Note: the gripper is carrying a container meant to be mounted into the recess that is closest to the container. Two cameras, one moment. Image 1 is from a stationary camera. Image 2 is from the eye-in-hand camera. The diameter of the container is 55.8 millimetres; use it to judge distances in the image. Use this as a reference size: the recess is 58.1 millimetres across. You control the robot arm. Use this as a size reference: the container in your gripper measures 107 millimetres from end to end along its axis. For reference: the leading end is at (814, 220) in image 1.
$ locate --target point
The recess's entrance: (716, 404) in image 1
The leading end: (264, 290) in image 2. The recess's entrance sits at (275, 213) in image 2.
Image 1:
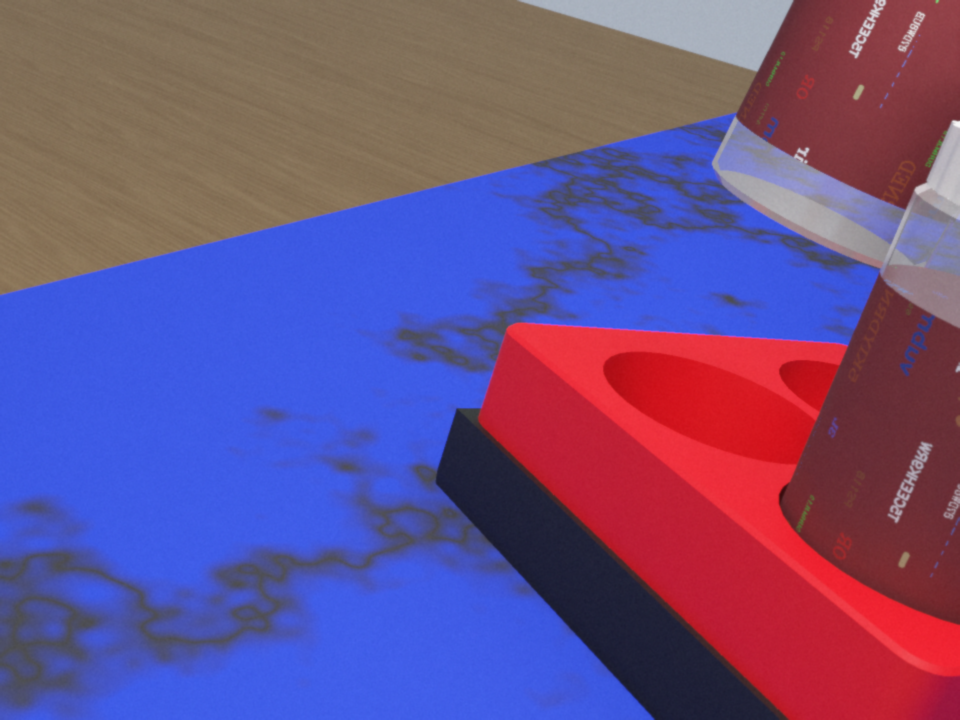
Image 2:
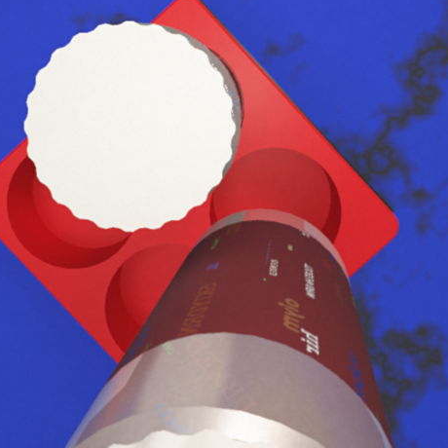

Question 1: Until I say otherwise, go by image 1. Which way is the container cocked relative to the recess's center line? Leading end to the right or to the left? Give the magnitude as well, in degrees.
Left, 7°
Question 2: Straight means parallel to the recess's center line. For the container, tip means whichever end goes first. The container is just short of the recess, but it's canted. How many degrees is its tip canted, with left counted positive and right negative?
+7°
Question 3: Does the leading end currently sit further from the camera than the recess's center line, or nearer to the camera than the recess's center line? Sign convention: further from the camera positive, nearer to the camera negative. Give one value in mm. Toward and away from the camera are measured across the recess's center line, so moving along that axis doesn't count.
12.4
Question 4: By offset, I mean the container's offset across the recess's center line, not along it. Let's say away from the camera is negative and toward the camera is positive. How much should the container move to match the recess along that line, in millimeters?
+12.4 mm
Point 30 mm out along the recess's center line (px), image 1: (761, 291)
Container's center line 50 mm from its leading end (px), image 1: (923, 21)
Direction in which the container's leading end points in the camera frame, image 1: [-0.39, 0.85, 0.37]
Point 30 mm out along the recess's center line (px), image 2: (281, 237)
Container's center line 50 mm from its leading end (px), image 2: (248, 392)
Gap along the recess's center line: 47.8 mm
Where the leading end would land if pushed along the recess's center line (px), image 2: (259, 239)
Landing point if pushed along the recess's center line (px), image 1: (743, 397)
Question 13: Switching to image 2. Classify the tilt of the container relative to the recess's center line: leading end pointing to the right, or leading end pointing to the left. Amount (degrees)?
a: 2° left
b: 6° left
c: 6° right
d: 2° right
c
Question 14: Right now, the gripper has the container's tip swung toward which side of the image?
Right
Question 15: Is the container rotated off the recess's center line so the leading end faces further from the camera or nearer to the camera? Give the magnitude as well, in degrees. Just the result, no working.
Further, 2°
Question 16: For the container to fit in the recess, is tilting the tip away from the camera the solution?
No
